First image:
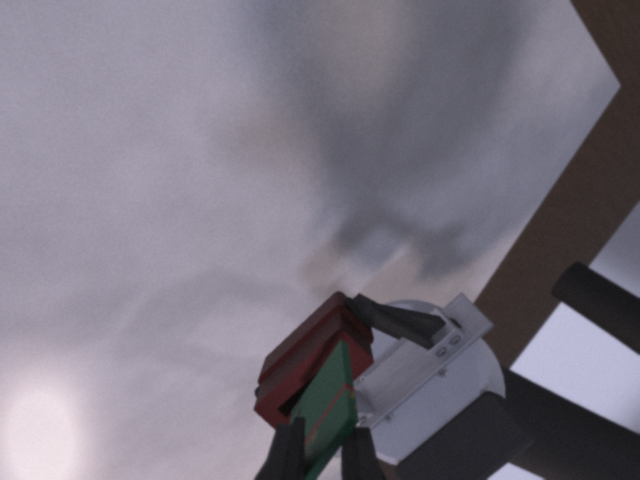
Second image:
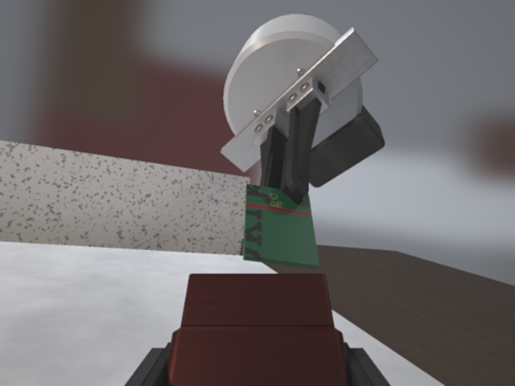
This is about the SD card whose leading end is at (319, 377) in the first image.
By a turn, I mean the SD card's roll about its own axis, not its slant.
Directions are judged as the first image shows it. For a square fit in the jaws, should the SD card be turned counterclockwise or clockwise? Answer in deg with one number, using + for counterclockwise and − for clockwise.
31
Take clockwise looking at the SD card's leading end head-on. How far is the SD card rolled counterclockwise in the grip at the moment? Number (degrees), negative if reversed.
31
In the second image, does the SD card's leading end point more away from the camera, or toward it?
toward
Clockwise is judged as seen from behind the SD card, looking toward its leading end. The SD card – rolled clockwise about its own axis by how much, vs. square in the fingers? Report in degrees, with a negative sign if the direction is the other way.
31
